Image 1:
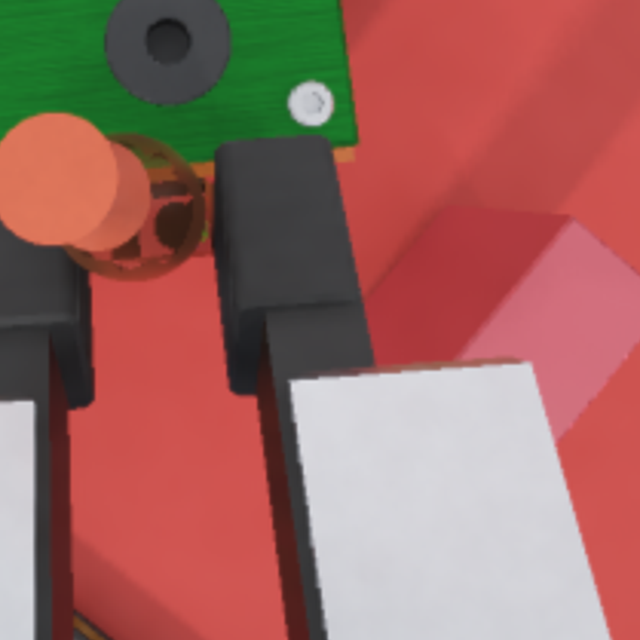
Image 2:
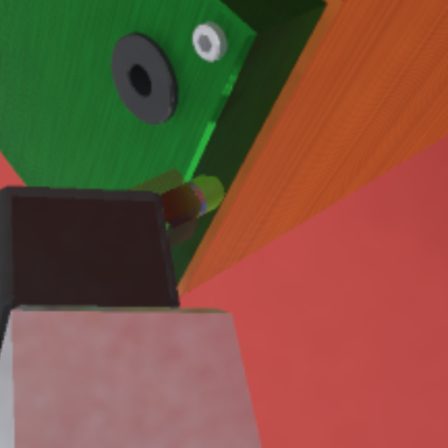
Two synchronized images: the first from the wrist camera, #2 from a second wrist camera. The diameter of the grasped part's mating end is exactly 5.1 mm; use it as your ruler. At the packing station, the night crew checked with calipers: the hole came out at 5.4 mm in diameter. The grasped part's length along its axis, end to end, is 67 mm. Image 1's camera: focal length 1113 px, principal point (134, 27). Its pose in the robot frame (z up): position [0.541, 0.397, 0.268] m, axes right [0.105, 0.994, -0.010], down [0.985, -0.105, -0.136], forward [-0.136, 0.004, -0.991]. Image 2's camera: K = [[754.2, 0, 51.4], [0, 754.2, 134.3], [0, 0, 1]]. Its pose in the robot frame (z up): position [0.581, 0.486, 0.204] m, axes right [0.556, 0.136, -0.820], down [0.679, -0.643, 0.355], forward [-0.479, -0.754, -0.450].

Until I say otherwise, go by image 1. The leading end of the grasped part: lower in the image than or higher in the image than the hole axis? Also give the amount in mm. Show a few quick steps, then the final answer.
Tip at (187, 229), hole at (168, 40)
Gap along the axis ≈ 2.9 mm
Pushed straight in, it lands at (186, 228)
Its miss has a component of 187.5 px toward the bottom of the picture
Scale that way ≈ 8.45 px/mm
Offset = 187.5 / 8.45 = 22.2 mm
=> Lower, 22.2 mm

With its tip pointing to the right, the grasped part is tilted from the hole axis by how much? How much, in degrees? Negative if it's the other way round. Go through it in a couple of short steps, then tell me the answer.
Tip at (187, 229)
50 mm back along its center line: (106, 198)
If it were straight, that would be at (213, 260)
The difference has a component of 106.3 px to the left
At about 14.09 px/mm, that's 106.3 / 14.09 = 7.5 mm
Its tail end leans asin(7.5 / 50) = 9° that way, so its tip points to the right
=> 9

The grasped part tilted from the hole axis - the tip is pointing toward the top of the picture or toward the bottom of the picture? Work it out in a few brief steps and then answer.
Tip at (187, 229)
50 mm back along its center line: (106, 198)
If it were straight, that would be at (213, 260)
The difference has a component of 61.2 px toward the top of the picture
At about 14.31 px/mm, that's 61.2 / 14.31 = 4.3 mm
Its tail end leans asin(4.3 / 50) = 5° that way, so its tip points toward the bottom of the picture
=> Down

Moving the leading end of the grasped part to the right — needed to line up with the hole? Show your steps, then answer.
Tip at (187, 229), hole at (168, 40)
Gap along the axis ≈ 2.9 mm
Pushed straight in, it lands at (186, 228)
Its miss has a component of 17.2 px to the right
Scale that way ≈ 8.42 px/mm
Offset = 17.2 / 8.42 = 2.0 mm
=> No
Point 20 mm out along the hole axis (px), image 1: (171, 16)
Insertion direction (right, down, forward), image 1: [0.01, 0.14, 0.99]
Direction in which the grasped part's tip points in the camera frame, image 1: [0.16, 0.22, 0.96]
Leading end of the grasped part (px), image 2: (217, 187)
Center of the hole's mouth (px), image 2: (139, 80)
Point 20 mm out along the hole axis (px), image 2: (36, 124)
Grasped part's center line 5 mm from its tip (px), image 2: (188, 200)
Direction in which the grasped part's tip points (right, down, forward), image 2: [0.88, -0.37, 0.29]
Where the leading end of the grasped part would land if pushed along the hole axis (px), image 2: (231, 179)

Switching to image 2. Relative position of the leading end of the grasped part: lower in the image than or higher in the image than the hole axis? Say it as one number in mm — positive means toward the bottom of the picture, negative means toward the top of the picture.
19.8

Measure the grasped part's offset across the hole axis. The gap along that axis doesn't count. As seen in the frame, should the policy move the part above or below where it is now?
Above
